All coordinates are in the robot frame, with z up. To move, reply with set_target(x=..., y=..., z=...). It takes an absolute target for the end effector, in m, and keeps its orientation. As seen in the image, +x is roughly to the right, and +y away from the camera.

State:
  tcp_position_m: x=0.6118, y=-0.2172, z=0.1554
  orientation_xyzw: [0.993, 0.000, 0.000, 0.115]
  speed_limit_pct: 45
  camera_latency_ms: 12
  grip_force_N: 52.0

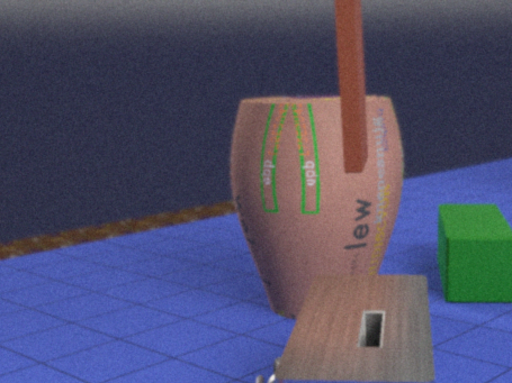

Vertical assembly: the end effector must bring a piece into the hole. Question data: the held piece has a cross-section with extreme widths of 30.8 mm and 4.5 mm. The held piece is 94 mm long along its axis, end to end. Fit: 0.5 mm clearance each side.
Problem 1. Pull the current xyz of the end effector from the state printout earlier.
x=0.6118, y=-0.2172, z=0.1554
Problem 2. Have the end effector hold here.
set_target(x=0.6118, y=-0.2172, z=0.1554)
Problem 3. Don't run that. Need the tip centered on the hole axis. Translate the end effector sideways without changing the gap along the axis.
set_target(x=0.6152, y=-0.2100, z=0.1554)
